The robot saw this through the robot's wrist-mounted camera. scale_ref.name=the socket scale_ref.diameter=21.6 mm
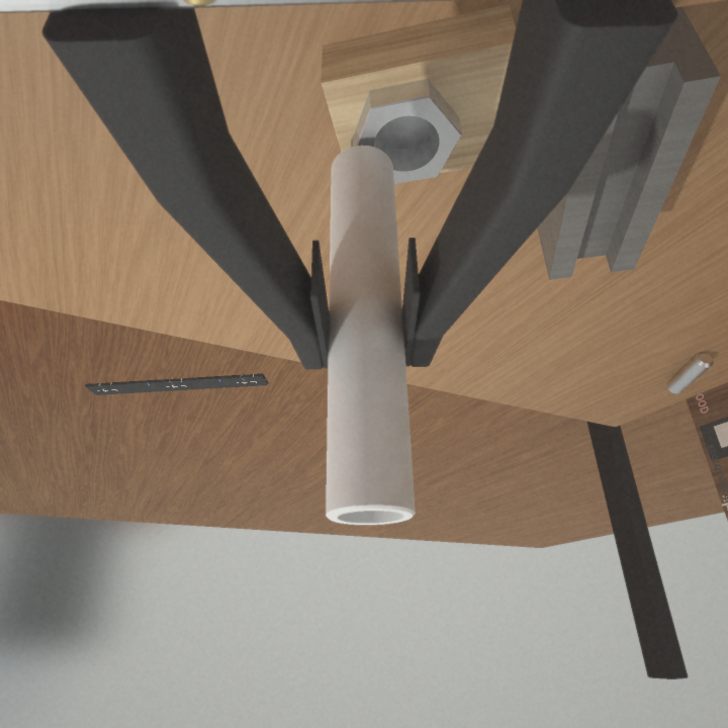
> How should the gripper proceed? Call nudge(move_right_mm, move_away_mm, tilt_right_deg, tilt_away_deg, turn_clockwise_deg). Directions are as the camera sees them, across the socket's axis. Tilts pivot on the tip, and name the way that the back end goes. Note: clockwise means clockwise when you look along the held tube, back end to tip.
nudge(15.3, -6.5, 0, -1, 0)
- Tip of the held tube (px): x=362, y=171
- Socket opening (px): x=406, y=145
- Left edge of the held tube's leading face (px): x=331, y=173
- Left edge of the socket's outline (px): x=374, y=147
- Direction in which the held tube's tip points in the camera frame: [-0.02, -0.89, 0.46]
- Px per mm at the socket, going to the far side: 2.6
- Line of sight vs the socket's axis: 39 deg
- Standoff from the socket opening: 3.2 mm
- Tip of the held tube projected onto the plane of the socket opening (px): x=362, y=164
